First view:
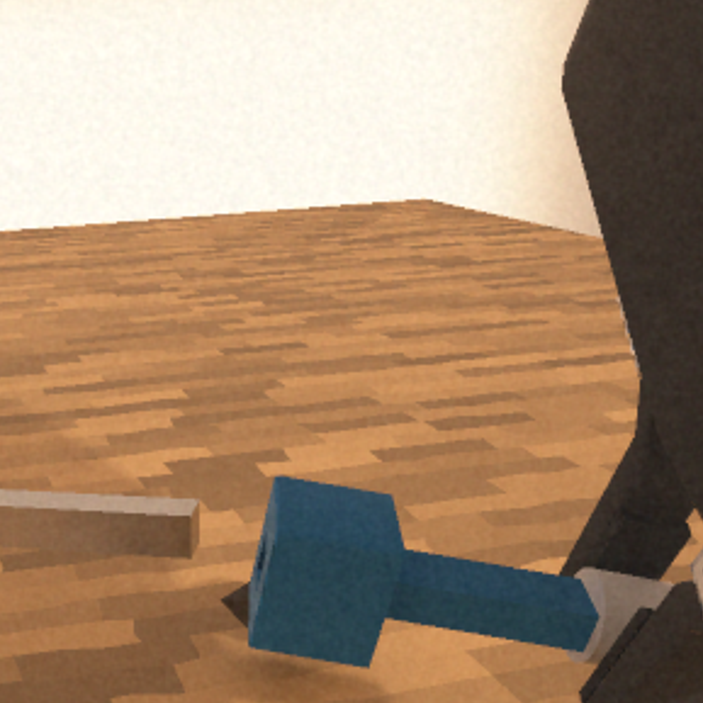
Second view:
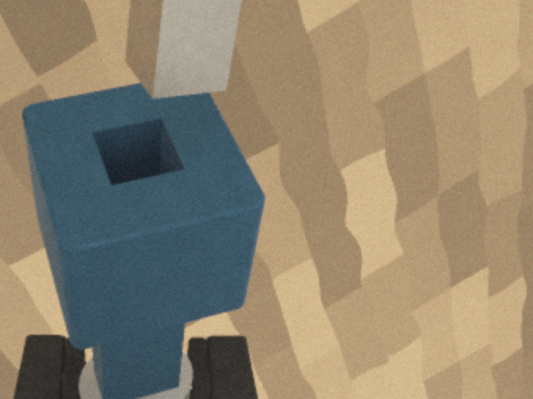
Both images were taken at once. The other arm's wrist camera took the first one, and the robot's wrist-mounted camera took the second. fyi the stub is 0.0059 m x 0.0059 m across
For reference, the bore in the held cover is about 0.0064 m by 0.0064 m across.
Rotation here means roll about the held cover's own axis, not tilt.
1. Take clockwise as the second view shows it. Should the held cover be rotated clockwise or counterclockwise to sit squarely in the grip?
clockwise
